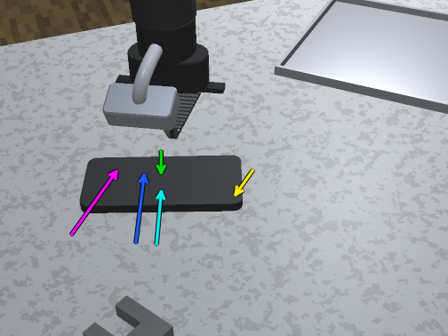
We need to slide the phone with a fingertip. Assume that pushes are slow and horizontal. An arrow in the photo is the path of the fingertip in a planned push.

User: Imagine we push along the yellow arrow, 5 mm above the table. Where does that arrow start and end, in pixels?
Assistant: From [252, 170] to [235, 194]

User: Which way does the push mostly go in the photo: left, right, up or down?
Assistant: down

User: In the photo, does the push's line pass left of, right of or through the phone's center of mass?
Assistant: Right of it

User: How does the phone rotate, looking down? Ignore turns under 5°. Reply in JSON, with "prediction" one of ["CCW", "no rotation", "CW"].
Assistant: {"prediction": "CW"}
